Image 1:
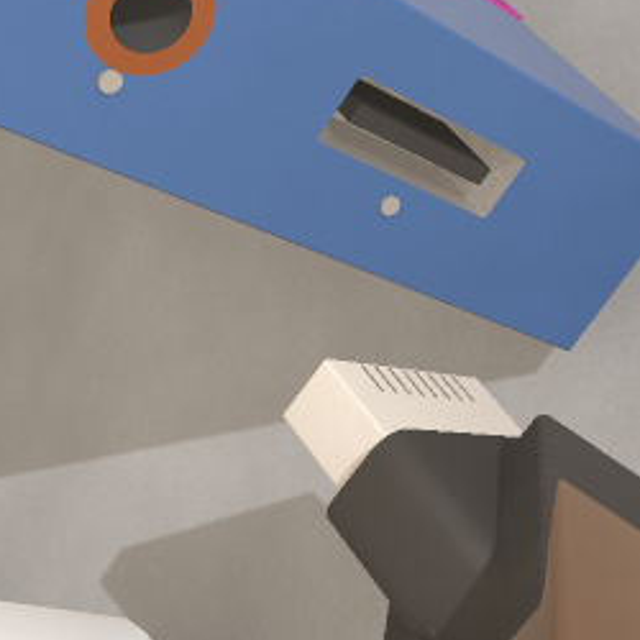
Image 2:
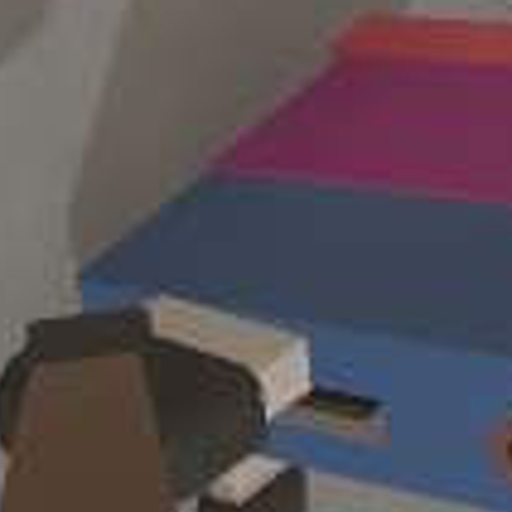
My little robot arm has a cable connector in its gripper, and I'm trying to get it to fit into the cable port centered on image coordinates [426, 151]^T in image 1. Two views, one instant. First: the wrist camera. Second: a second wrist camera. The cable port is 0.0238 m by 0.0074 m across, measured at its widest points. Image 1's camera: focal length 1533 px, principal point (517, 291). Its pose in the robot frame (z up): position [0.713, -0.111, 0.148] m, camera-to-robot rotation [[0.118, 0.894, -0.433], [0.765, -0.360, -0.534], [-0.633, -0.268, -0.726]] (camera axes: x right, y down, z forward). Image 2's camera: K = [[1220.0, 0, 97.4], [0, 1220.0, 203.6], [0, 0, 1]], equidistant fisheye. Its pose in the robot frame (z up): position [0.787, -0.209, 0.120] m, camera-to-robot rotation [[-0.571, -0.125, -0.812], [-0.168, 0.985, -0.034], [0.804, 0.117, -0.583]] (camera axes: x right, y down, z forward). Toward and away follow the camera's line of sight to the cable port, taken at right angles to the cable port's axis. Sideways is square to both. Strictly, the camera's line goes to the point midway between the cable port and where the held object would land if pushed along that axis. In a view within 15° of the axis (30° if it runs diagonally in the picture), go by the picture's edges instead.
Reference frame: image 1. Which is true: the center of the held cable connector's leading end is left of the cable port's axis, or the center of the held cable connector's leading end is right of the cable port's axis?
left
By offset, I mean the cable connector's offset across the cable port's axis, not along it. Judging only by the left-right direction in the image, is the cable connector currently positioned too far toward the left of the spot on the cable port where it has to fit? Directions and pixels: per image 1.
Yes
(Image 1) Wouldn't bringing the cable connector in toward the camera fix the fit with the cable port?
Yes
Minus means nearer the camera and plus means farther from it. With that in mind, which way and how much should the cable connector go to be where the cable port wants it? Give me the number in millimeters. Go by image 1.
-6.9 mm
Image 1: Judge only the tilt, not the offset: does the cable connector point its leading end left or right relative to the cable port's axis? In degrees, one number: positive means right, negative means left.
-1
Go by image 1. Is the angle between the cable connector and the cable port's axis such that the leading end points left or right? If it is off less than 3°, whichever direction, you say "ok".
ok
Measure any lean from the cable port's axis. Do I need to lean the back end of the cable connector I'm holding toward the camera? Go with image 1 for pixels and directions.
Yes.
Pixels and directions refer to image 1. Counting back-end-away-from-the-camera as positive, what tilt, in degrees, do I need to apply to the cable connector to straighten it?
-12 degrees
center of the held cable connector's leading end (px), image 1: (384, 394)
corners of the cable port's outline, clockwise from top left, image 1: (361, 74), (526, 160), (484, 218), (316, 140)
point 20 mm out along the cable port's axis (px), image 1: (534, 264)
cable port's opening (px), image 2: (303, 405)
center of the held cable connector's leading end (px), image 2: (234, 339)
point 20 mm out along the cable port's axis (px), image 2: (230, 492)
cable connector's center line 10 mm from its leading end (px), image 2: (177, 375)
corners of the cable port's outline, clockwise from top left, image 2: (225, 367), (381, 400), (383, 445), (231, 410)
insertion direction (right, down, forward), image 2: [0.57, -0.43, 0.70]
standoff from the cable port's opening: 14.3 mm
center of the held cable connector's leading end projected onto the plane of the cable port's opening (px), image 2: (289, 283)
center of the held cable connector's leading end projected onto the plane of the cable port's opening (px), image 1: (318, 308)
